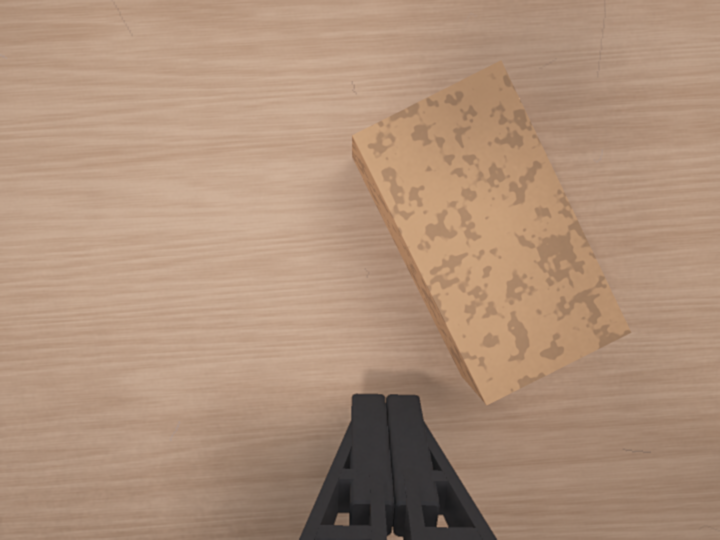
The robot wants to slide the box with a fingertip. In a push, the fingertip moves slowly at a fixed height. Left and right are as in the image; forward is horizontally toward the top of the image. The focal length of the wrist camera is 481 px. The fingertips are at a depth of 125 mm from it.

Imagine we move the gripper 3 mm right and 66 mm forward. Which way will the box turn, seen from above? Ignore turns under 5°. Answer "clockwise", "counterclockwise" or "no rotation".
clockwise

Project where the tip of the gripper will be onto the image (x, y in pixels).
(396, 152)

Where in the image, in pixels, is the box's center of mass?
(478, 236)

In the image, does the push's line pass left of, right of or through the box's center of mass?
Left of it

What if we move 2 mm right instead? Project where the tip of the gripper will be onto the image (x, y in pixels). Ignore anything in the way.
(393, 408)

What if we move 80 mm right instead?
(688, 406)
